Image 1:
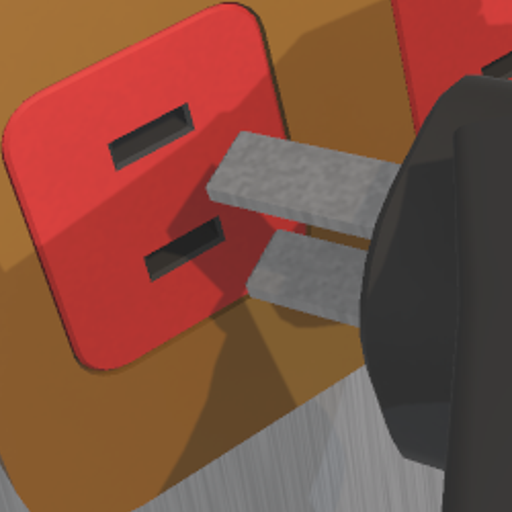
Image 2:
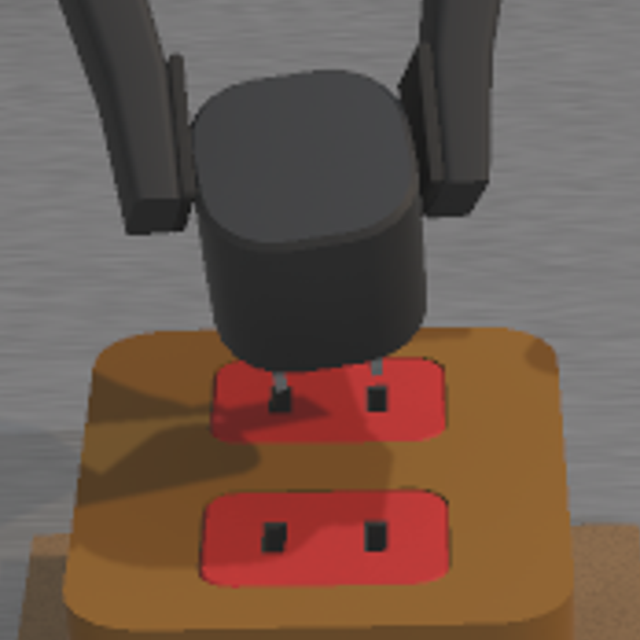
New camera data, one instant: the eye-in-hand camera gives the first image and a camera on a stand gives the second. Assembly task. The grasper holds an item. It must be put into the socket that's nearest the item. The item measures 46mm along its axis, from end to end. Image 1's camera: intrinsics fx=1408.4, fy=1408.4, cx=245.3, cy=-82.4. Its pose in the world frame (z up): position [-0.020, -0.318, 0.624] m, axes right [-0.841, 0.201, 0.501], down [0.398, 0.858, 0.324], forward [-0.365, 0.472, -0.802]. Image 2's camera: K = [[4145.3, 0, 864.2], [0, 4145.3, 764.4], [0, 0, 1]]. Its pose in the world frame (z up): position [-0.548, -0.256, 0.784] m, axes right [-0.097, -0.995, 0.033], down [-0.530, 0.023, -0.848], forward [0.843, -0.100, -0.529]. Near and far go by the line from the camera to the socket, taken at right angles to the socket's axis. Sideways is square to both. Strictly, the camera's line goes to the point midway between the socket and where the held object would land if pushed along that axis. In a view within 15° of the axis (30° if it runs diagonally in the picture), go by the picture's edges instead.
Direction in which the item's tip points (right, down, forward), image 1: [-0.86, -0.11, 0.50]
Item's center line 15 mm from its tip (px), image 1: [405, 254]
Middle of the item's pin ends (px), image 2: [326, 364]
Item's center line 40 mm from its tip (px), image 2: [305, 183]
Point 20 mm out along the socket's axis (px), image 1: [290, 321]
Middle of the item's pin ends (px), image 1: [242, 214]
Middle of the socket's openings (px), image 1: [169, 194]
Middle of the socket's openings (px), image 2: [328, 399]
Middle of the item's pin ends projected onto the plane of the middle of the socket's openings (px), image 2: [327, 411]
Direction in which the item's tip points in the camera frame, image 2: [-0.05, 0.47, 0.88]
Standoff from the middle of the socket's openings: 6.8 mm
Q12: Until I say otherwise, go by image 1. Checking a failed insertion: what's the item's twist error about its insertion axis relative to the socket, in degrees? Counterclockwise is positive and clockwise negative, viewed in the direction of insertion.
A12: 8°
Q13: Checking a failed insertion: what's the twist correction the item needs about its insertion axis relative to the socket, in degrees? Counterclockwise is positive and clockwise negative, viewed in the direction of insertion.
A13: -8°
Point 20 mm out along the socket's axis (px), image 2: [323, 262]
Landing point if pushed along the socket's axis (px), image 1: [203, 176]
